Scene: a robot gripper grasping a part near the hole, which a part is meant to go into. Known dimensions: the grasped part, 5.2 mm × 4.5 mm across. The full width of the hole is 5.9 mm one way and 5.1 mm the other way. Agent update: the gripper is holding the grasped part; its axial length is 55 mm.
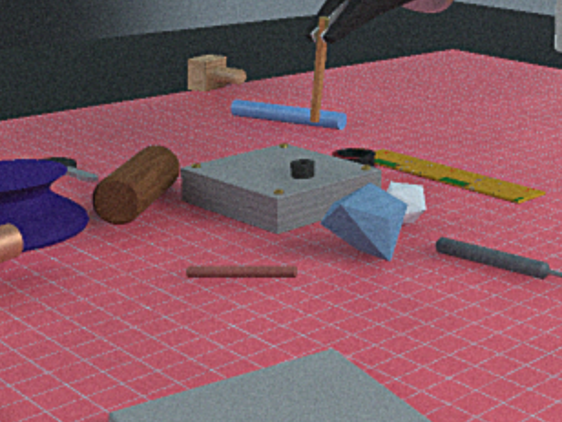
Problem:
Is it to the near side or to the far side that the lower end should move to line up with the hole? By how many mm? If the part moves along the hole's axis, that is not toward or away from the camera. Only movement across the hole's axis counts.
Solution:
Hard to tell from this view: somewhere between 3.0 mm to the near side and 12.0 mm to the far side. A closer look or another angle would help.
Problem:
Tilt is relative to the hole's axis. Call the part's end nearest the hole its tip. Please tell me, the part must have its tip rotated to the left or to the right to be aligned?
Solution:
To the right.
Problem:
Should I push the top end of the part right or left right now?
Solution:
Left
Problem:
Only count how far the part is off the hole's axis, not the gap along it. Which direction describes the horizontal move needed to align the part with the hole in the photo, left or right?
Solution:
Left
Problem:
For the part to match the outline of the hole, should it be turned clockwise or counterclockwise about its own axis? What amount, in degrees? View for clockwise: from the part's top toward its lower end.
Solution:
Can't tell exactly from this view: probably between 40° clockwise and 41° counterclockwise. I'd look again from closer, or from another side.
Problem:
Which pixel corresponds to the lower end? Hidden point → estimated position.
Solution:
(314, 121)
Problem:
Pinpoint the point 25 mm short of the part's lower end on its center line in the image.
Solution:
(318, 74)
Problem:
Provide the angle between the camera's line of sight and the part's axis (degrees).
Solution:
70
